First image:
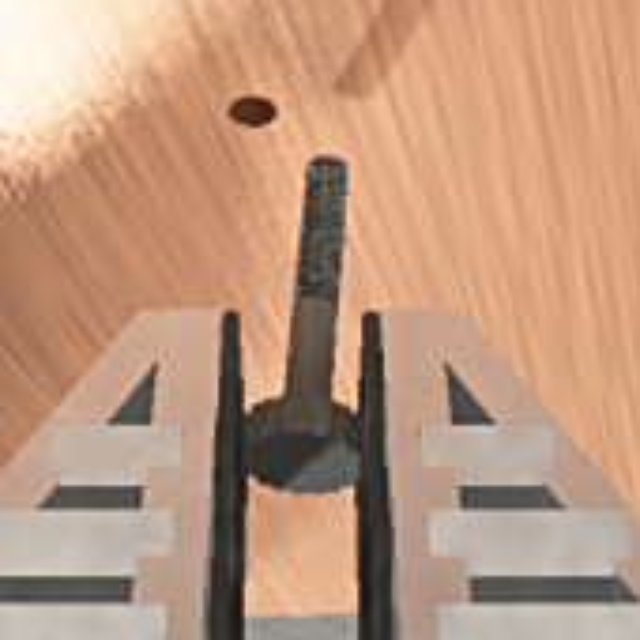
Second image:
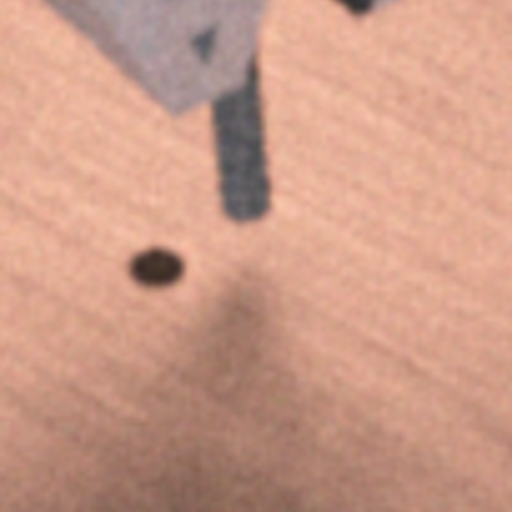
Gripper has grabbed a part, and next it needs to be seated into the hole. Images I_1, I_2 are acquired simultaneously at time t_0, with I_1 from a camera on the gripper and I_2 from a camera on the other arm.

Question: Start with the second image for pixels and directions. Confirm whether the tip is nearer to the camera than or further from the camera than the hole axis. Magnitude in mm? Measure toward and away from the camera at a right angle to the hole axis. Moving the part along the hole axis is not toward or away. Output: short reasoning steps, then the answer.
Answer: The second image: tip at (246, 206), hole at (156, 268)
The first image: tip at (327, 167), hole at (253, 111)
Let g be the gap along the axis, d the offset away from the second image's camera, and s the offset to the right in the second image
s ≈ 5.0 mm
In the second image it looks 3.5 mm out along the axis: 0.69 g + 0.73 d - 0.02 s = 3.5
In the first image it looks 3.6 mm out along the axis: 0.77 g - 0.51 d + 0.38 s = 3.6
Solving: g = 3.4 mm, d = 1.7 mm
Answer: further, 1.7 mm
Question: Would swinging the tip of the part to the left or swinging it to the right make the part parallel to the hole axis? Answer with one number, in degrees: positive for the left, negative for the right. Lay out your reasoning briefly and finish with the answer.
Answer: Tip at (246, 206)
10 mm back along its center line: (233, 79)
If it were straight, that would be at (251, 77)
The difference has a component of 17.5 px to the left
At about 18.41 px/mm, that's 17.5 / 18.41 = 1.0 mm
Its back end leans asin(1.0 / 10) = 6° that way, so its tip points to the right
Answer: 6
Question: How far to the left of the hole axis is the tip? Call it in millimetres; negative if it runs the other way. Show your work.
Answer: Tip at (246, 206), hole at (156, 268)
Gap along the axis ≈ 3.3 mm
Pushed straight in, it lands at (245, 247)
Its miss has a component of 87.9 px to the right
Scale that way ≈ 17.41 px/mm
Offset = 87.9 / 17.41 = 5.0 mm
Answer: -5.0
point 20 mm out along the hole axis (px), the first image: (245, 375)
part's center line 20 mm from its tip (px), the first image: (304, 432)
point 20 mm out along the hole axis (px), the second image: (158, 6)
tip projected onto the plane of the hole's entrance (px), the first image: (327, 128)
